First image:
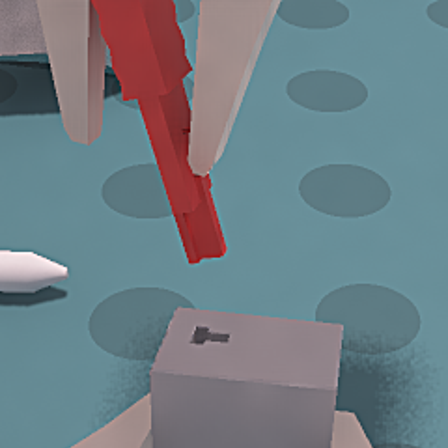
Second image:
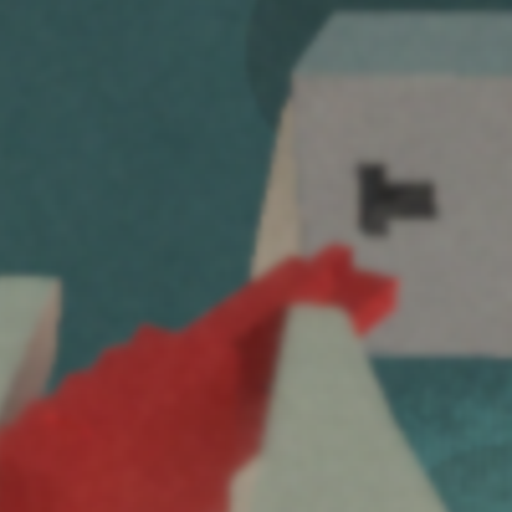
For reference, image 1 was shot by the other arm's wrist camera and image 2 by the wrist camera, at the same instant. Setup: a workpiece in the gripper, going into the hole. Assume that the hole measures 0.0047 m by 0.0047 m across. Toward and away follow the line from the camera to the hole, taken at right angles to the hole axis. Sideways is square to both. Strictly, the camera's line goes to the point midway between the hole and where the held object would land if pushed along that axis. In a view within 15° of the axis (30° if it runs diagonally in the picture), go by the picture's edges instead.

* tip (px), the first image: (209, 255)
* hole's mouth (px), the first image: (211, 336)
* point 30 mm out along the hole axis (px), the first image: (214, 102)
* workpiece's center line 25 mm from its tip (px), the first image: (146, 43)
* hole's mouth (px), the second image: (396, 201)
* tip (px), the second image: (365, 284)
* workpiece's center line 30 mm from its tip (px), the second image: (88, 497)
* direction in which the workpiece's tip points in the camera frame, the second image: [0.37, -0.42, 0.83]
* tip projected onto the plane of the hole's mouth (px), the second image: (395, 219)
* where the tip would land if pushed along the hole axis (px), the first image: (208, 340)

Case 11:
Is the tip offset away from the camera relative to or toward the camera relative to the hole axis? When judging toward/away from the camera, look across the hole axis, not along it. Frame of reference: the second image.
away

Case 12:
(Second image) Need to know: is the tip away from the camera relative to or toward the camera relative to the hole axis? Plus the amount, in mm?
away, 1.0 mm

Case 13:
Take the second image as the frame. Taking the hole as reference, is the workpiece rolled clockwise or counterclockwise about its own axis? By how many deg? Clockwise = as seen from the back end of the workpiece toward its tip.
clockwise, 8 degrees

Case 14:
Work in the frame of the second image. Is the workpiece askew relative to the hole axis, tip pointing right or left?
right

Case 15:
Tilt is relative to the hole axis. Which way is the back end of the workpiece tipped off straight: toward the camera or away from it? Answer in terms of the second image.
The back end is tipped away from the camera.

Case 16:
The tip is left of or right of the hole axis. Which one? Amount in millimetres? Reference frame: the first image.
left, 0.3 mm
